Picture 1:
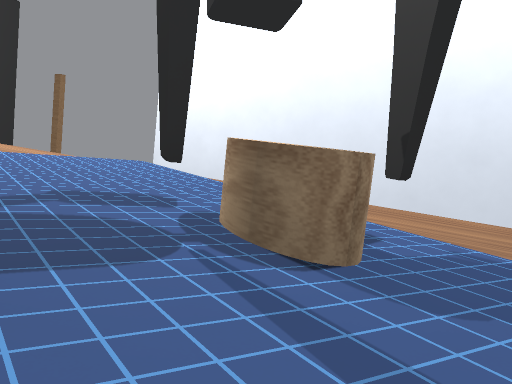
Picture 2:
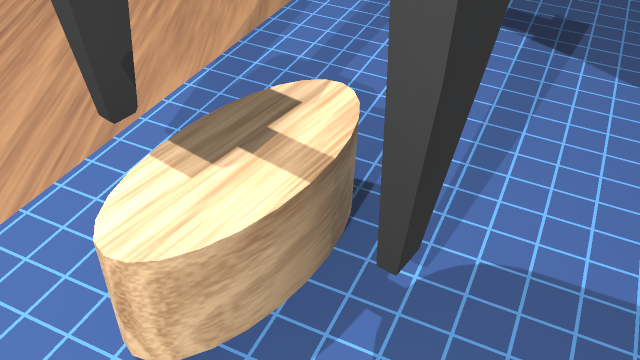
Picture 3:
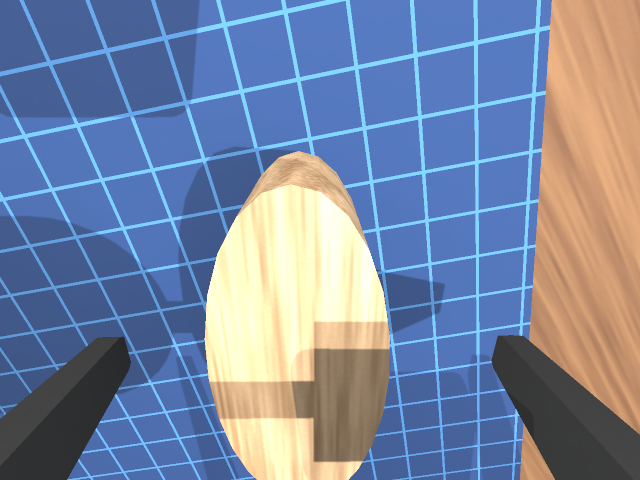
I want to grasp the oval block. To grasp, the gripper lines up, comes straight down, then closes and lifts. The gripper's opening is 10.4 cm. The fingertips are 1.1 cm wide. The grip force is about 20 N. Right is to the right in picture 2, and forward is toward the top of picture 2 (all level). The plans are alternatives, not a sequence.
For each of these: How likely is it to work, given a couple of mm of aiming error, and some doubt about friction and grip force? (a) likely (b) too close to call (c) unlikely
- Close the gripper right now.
a
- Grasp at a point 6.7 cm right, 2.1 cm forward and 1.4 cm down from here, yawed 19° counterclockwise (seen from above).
c
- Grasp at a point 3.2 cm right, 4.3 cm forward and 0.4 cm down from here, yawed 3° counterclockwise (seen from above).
c
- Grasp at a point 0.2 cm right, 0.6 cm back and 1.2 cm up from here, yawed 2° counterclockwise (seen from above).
b
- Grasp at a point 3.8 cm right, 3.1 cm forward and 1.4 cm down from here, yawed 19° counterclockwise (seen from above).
c
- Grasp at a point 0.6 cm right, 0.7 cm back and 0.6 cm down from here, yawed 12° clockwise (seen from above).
a
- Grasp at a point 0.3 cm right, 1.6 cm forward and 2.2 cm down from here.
a
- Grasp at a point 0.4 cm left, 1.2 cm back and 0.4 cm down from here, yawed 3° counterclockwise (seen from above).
a
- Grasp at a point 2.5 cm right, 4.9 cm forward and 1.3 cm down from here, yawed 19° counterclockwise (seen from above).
c
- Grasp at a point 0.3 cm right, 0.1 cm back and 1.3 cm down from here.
a
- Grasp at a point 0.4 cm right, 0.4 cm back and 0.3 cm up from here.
a
